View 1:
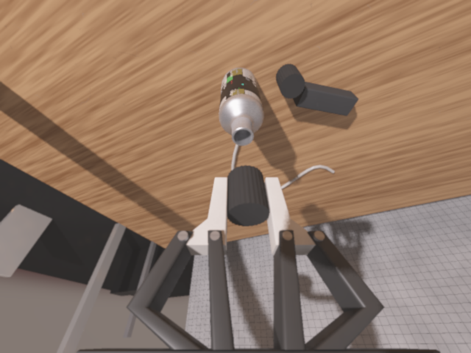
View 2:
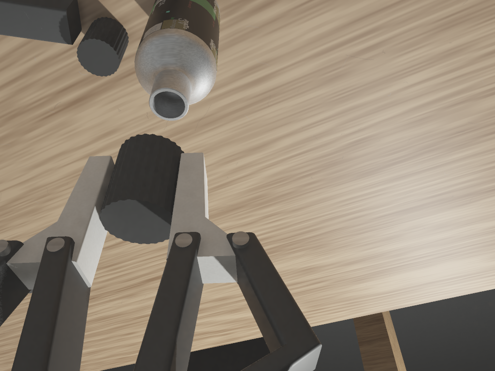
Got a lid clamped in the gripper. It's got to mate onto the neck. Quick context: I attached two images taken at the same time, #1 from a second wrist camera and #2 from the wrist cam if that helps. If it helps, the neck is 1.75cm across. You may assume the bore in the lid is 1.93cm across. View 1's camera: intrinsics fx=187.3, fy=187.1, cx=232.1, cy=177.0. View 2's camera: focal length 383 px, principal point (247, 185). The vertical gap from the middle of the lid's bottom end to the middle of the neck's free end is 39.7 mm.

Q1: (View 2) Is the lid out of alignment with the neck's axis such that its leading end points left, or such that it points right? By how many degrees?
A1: 0°

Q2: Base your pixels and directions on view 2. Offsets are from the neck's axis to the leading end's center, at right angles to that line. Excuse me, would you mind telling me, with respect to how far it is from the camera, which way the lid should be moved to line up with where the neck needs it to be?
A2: Farther from the camera

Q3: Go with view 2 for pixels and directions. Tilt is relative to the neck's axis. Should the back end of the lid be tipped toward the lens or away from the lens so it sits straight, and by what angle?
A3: Toward the lens, 2°

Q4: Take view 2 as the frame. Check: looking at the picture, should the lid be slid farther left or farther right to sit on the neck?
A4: Farther right

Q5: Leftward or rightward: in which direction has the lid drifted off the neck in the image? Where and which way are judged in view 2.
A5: Leftward
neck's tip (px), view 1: (242, 137)
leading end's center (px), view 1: (245, 178)
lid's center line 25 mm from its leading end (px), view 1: (247, 209)
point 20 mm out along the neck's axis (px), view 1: (243, 153)
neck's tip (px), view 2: (168, 105)
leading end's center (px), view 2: (153, 158)
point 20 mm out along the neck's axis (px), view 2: (162, 133)
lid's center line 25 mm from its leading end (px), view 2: (141, 213)
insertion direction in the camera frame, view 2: [-0.02, -0.73, 0.69]
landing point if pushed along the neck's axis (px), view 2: (166, 96)
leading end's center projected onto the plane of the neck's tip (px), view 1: (242, 141)

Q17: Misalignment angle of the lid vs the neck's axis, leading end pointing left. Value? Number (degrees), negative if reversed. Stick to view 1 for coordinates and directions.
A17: 1
